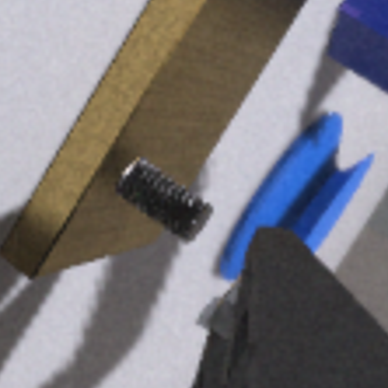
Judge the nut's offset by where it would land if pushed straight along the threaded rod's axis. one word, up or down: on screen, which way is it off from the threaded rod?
down
